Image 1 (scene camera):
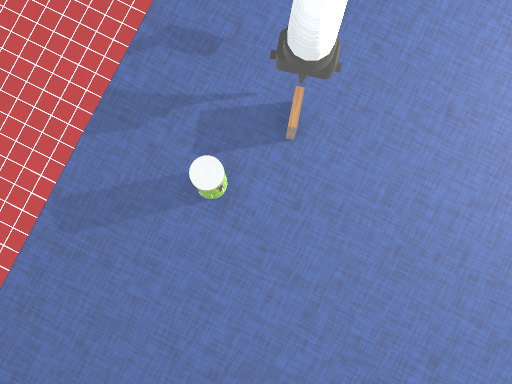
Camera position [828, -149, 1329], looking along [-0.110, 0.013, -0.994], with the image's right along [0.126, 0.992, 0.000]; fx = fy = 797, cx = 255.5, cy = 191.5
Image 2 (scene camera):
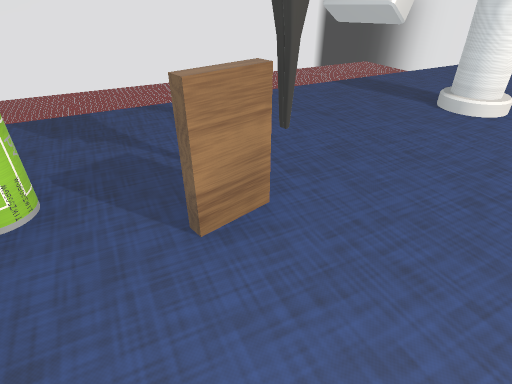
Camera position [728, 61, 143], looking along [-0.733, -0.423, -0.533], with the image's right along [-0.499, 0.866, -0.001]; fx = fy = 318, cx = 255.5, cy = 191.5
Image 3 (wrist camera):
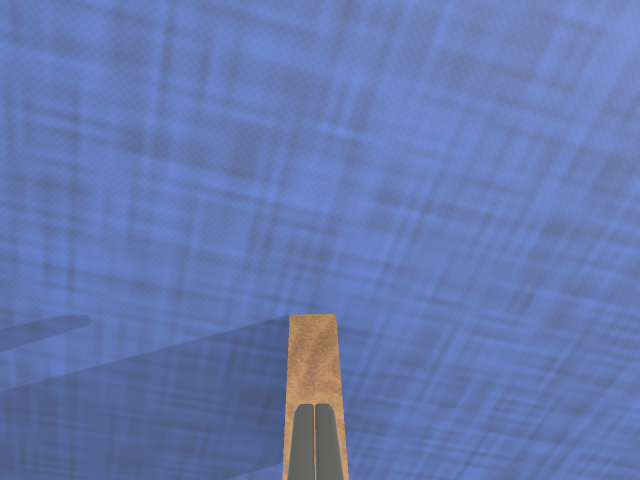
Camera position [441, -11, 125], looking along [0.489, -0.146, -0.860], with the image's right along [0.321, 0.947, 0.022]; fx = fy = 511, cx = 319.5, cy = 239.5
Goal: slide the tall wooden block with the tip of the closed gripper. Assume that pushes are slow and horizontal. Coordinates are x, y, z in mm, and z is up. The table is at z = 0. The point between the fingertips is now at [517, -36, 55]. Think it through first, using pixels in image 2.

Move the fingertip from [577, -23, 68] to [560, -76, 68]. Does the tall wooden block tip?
Center of mass: [228, 149]
Path: [260, 144] to [206, 120]
The push is 68 mm up, and the edge of the base is 7 mm past the center of mass.
Tipping takes table friction over about 0.1, and most tables have more.
Answer: Yes
